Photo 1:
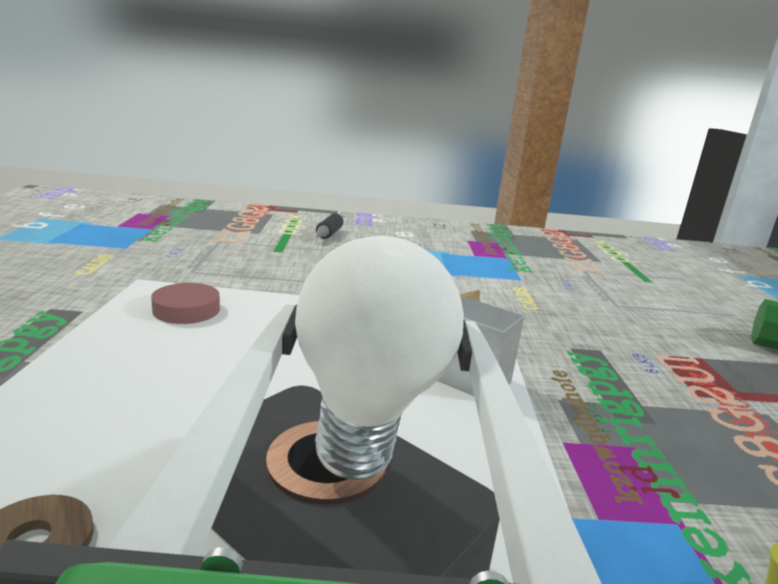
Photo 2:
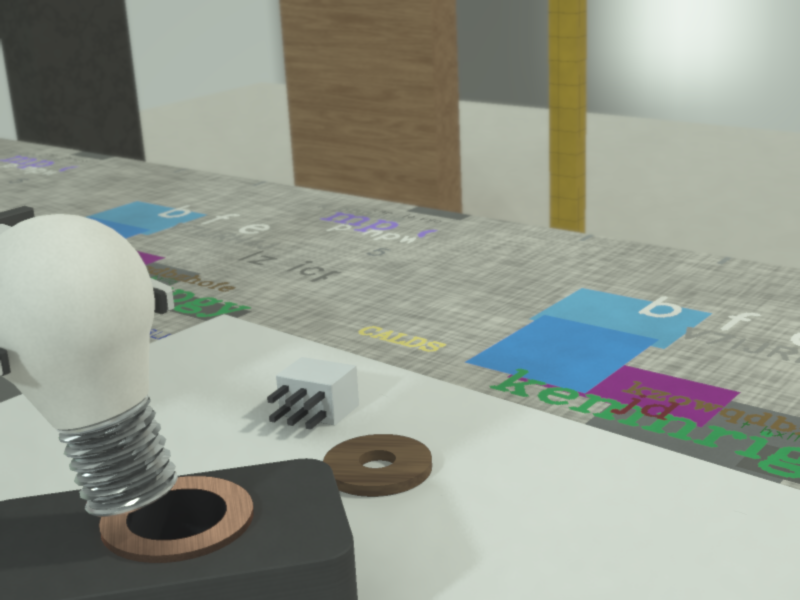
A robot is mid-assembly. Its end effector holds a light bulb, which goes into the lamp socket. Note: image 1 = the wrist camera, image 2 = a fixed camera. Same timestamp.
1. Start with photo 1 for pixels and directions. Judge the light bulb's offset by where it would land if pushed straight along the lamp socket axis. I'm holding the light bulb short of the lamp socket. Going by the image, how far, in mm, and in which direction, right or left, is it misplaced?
8.7 mm, right

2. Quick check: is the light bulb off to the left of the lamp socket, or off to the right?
It's off to the right.

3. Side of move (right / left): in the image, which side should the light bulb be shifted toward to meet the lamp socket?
Left

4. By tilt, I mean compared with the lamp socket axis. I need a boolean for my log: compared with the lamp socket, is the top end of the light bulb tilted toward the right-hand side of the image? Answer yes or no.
yes

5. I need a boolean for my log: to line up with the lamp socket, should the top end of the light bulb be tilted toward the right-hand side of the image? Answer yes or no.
no

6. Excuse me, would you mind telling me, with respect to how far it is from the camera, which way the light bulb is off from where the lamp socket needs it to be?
Too near the camera

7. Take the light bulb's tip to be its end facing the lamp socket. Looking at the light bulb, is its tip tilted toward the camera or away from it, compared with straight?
away

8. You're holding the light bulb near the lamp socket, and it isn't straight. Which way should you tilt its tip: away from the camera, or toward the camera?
toward

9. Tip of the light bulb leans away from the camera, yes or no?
Yes
